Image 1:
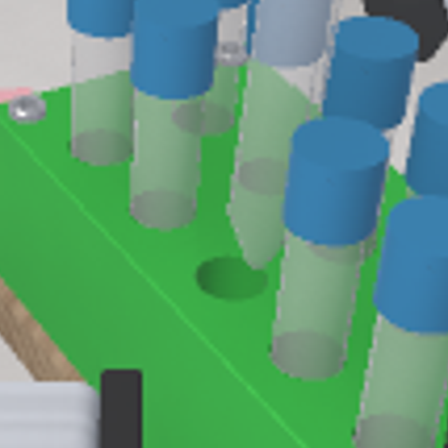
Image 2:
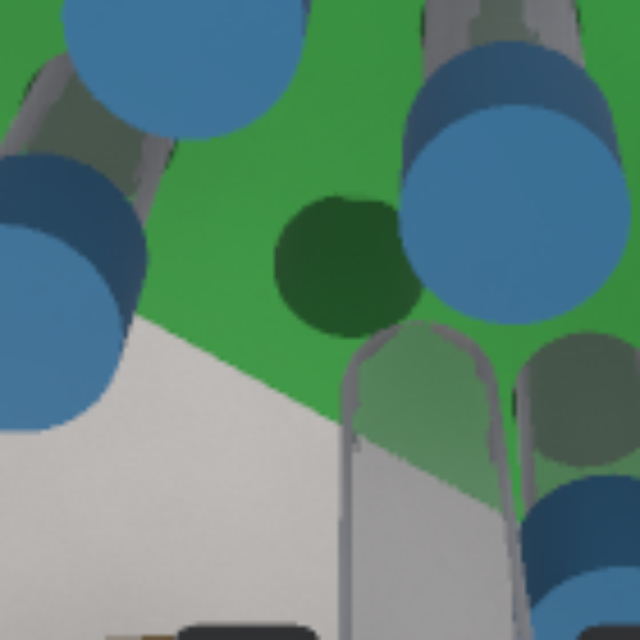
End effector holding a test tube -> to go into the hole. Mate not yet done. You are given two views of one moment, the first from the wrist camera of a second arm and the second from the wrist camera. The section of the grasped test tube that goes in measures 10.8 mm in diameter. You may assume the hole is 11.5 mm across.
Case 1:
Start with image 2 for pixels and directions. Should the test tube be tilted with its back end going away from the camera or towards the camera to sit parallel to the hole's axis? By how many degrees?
Away, 0.2 degrees
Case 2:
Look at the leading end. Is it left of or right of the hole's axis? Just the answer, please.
Right
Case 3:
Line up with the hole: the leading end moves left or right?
Left
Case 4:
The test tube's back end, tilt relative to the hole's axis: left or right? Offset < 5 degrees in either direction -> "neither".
neither
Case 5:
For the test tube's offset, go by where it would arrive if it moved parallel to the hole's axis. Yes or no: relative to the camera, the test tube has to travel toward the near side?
Yes
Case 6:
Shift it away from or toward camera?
Toward
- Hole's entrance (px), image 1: (231, 277)
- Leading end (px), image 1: (256, 264)
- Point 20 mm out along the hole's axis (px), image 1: (242, 172)
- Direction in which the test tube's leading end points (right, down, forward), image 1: [-0.05, 0.73, 0.68]
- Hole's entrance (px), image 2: (350, 267)
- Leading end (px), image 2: (415, 337)
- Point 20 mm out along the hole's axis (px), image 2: (338, 379)
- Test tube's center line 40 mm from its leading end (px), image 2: (434, 620)
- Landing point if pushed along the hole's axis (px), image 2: (416, 302)
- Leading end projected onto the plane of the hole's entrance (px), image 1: (252, 297)
